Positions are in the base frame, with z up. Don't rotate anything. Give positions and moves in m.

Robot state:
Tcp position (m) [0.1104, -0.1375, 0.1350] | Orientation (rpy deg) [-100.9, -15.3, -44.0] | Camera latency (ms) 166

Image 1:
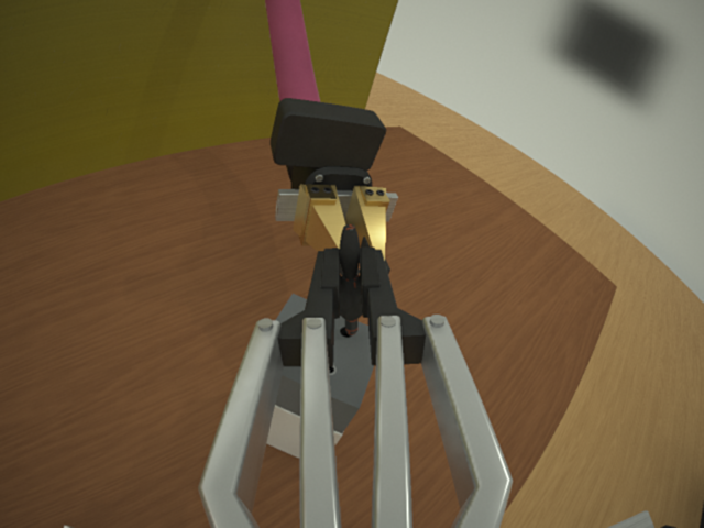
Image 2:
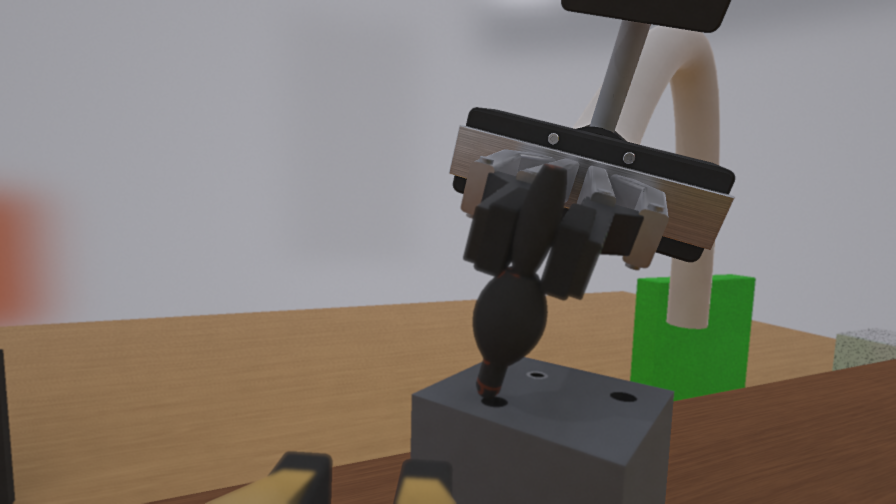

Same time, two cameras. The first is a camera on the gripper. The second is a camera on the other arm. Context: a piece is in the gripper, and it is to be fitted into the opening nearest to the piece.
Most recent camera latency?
166 ms
